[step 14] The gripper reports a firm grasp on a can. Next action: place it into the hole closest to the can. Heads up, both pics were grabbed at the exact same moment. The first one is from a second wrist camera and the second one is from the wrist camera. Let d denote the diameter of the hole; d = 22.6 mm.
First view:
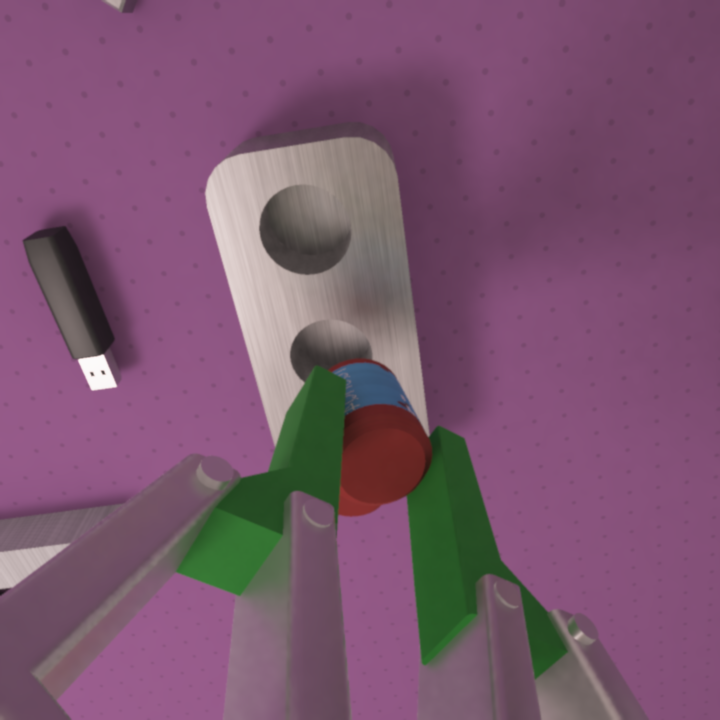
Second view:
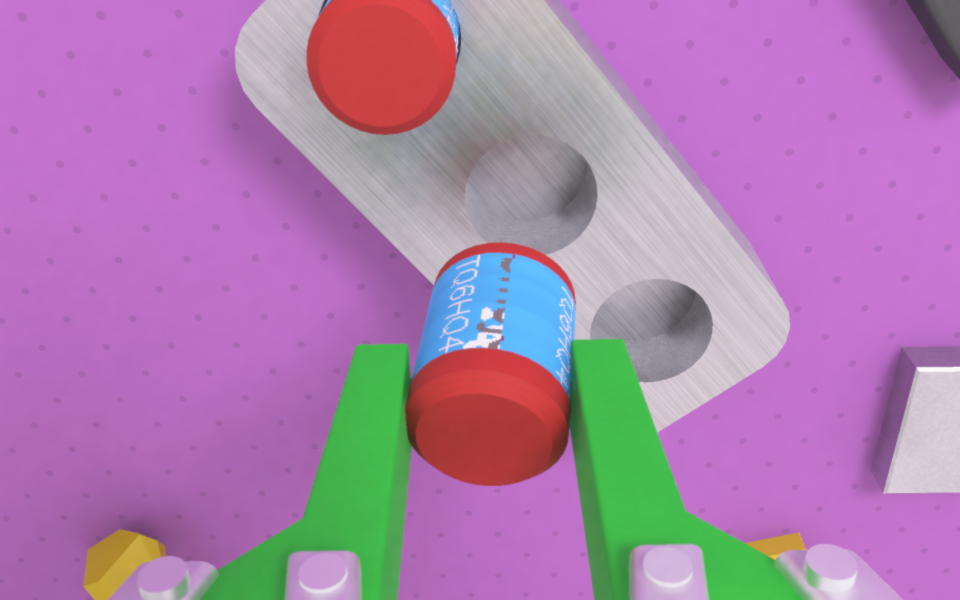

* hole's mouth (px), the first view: (331, 356)
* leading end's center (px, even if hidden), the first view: (355, 396)
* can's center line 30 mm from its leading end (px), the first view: (381, 466)
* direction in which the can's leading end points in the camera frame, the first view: [-0.18, -0.42, 0.89]
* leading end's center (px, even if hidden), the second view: (505, 291)
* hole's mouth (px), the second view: (531, 198)
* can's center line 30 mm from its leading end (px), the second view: (483, 440)
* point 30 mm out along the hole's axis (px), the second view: (542, 284)
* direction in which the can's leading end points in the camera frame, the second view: [0.12, -0.64, 0.76]
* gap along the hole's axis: 23 mm
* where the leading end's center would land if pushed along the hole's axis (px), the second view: (501, 226)
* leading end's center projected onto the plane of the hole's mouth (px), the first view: (356, 350)
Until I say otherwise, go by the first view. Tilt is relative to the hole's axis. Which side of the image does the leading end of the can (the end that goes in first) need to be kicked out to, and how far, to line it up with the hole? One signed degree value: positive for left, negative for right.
-10°
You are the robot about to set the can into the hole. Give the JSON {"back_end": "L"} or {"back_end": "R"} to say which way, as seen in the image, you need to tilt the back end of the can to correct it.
{"back_end": "L"}
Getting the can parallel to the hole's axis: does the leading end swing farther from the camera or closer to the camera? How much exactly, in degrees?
closer, 6°
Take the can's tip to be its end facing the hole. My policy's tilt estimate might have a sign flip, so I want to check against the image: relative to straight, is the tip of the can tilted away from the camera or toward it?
The tip is tilted away from the camera.
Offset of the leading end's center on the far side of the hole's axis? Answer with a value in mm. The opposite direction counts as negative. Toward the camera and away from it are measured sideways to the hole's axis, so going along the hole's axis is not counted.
-2
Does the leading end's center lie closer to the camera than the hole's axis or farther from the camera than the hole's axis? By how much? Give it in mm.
closer, 2 mm
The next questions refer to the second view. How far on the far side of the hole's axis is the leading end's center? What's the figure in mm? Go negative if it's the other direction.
5
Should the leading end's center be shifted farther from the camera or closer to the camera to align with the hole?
closer
